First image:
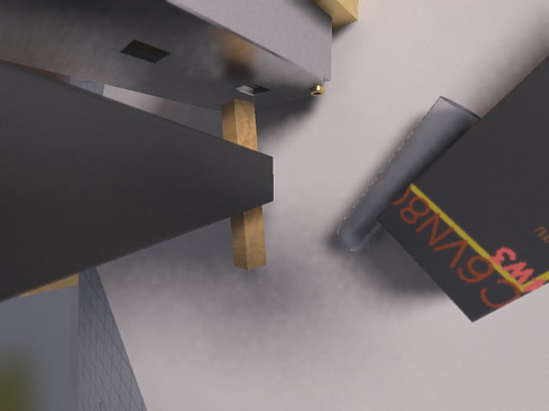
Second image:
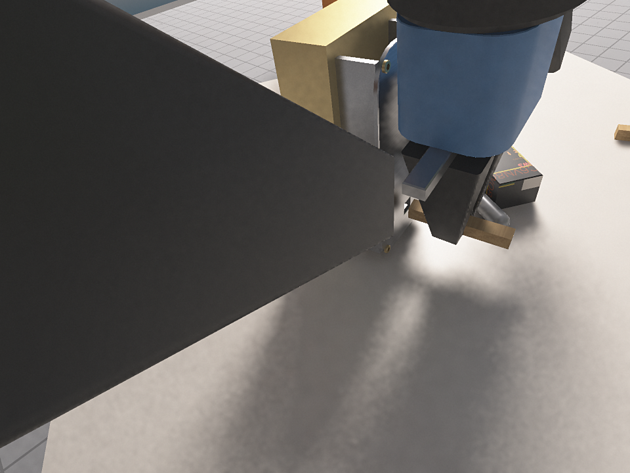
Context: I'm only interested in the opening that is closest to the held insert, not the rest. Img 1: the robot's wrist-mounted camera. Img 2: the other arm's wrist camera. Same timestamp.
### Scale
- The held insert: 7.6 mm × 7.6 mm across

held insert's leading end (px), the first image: (237, 104)
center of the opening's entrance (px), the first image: (252, 89)
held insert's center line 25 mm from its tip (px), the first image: (243, 182)
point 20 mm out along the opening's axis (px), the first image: (252, 154)
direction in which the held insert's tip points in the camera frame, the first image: [-0.07, -1.00, -0.06]
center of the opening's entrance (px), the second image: (407, 205)
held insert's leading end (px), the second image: (411, 208)
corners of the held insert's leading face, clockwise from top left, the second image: (414, 198), (413, 208), (408, 217), (408, 208)
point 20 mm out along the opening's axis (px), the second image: (441, 216)
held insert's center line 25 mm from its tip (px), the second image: (456, 222)
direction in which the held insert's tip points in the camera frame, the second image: [-0.85, -0.32, 0.42]
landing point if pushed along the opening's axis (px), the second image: (404, 206)
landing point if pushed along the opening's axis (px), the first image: (237, 90)
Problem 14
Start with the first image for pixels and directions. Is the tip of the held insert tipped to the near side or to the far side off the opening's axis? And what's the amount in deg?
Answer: 1° to the far side
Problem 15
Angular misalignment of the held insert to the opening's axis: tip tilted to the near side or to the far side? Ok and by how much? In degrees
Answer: 1° to the far side
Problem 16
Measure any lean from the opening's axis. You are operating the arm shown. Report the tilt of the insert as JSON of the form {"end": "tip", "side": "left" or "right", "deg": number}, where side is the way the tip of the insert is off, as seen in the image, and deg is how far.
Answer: {"end": "tip", "side": "left", "deg": 4}
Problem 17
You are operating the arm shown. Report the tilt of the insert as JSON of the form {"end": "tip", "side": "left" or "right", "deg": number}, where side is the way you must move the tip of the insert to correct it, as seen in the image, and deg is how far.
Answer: {"end": "tip", "side": "right", "deg": 4}
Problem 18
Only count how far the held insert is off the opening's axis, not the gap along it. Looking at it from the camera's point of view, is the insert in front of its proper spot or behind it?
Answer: behind
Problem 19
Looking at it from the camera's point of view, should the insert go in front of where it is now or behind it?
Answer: front
